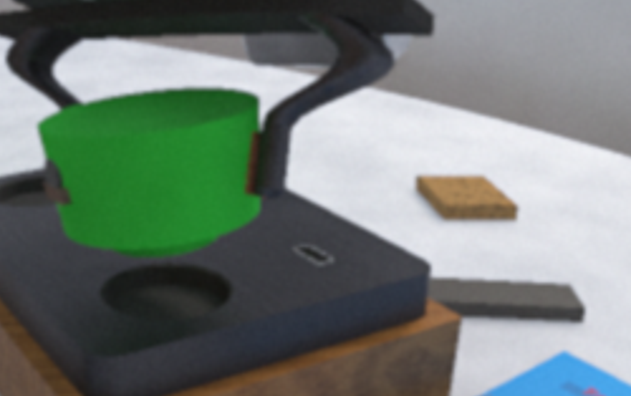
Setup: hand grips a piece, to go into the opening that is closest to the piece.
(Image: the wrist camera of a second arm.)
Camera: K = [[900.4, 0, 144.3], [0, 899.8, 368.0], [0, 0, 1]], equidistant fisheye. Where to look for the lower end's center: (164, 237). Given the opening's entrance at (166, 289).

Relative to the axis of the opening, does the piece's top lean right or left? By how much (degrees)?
Left, 5°
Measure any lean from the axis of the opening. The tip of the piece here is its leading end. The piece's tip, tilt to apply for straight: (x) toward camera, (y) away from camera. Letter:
y
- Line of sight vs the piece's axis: 71°
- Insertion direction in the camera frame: [0.03, 0.86, 0.50]
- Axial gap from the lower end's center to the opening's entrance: 14.2 mm
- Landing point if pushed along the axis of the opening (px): (165, 285)
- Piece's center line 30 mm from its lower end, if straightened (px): (161, 130)
